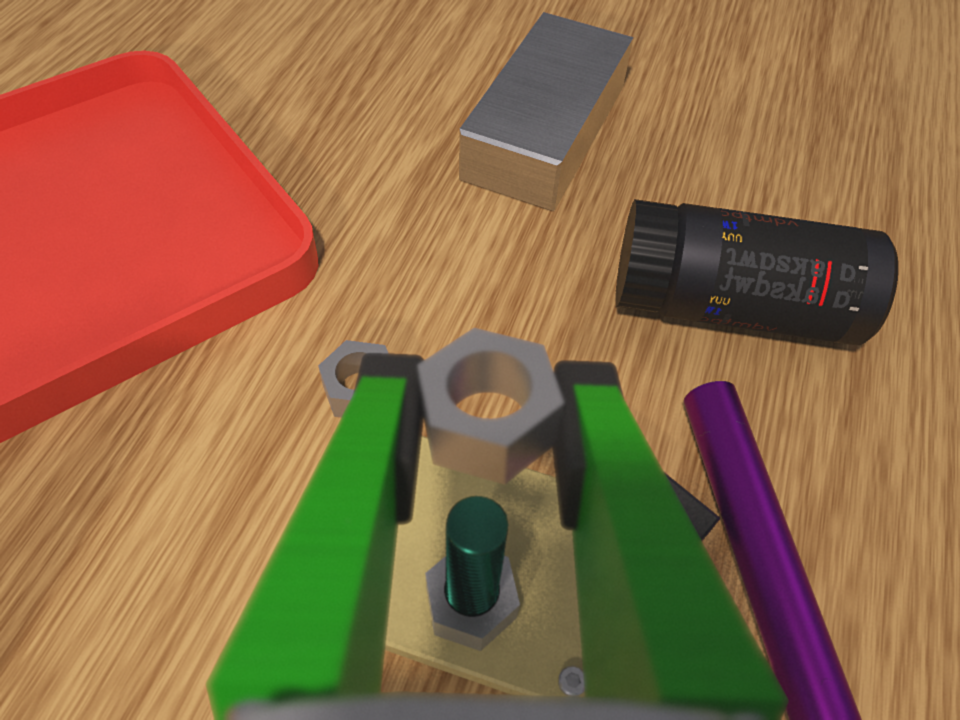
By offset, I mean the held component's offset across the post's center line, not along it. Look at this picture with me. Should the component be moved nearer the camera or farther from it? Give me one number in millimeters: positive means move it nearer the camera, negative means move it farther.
+2.7 mm

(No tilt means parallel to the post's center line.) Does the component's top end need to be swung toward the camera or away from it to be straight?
The top end needs to be swung toward the camera.

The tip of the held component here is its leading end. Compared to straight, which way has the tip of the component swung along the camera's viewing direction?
Toward the camera

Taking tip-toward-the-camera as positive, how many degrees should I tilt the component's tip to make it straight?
-5 degrees

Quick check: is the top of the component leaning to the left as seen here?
Yes.
